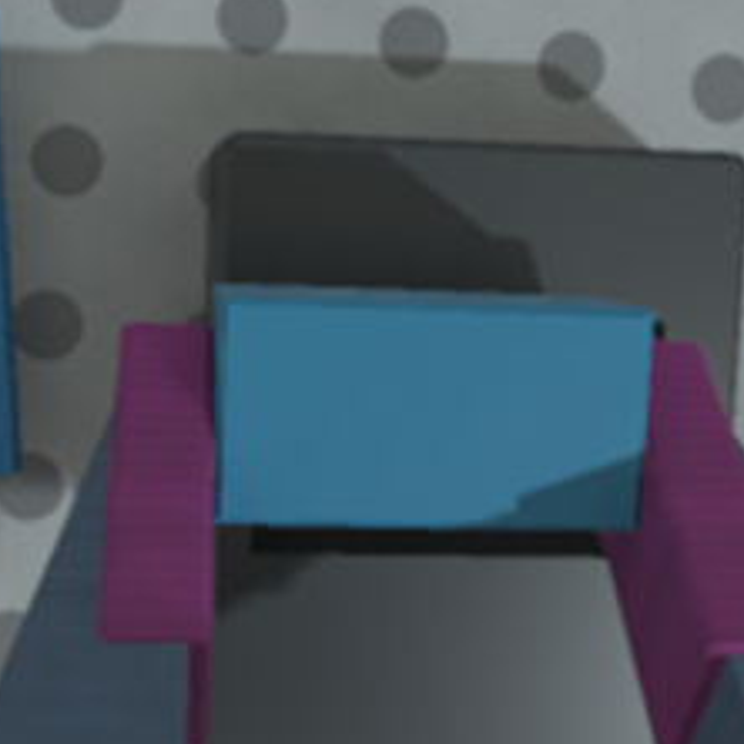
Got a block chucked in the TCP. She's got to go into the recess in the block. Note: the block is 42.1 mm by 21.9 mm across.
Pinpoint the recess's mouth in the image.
(459, 437)
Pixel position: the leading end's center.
(399, 388)
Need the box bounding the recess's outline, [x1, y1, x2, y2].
[249, 309, 666, 559]
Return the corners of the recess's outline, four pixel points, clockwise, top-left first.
(258, 309), (666, 321), (650, 559), (249, 554)
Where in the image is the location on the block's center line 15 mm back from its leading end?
(422, 406)
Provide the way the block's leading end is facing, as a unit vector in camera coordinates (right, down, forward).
[-0.08, -0.10, 0.99]
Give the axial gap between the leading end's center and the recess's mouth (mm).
12.0
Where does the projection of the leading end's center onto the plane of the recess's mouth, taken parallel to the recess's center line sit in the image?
(381, 376)
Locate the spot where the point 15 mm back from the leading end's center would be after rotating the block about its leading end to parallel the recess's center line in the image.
(425, 406)
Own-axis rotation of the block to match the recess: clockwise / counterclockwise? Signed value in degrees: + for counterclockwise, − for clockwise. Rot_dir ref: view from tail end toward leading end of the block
0
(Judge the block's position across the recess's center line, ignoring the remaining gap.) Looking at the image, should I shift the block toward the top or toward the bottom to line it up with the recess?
Shift it toward the bottom of the image.
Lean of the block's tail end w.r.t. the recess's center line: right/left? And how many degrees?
1° left
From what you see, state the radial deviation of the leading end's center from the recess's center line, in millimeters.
12.1
